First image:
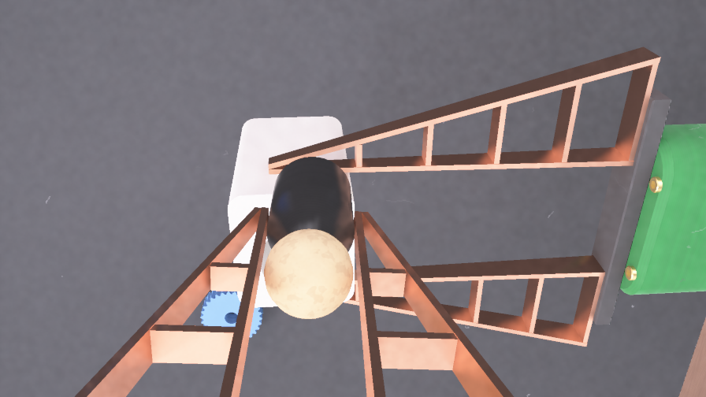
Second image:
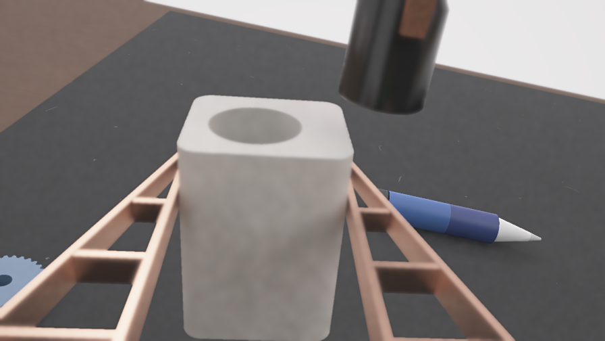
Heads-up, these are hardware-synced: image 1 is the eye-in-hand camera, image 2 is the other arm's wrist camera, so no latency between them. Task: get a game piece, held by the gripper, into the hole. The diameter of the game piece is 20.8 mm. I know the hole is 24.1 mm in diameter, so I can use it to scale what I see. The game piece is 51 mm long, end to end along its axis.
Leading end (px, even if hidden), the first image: (312, 191)
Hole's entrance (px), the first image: (298, 260)
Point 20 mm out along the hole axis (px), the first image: (298, 302)
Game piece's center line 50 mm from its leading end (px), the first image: (307, 296)
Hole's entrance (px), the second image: (255, 124)
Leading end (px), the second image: (380, 99)
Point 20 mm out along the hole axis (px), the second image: (258, 47)
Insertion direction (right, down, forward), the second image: [-0.08, 0.88, 0.46]
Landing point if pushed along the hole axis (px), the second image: (374, 138)
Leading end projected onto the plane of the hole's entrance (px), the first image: (311, 173)
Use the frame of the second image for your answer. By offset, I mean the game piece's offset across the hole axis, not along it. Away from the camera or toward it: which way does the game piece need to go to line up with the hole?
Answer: away
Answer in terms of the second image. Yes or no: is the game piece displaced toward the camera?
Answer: Yes
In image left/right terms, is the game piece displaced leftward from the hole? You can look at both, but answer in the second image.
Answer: No
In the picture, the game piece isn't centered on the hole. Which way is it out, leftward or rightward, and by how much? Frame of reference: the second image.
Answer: Rightward, 30 mm
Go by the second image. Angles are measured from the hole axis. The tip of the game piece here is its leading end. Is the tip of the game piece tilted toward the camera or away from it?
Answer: toward
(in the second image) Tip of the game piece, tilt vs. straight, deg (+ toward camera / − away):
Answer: 3°
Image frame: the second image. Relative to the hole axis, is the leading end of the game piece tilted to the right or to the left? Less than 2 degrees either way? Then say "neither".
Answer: Left
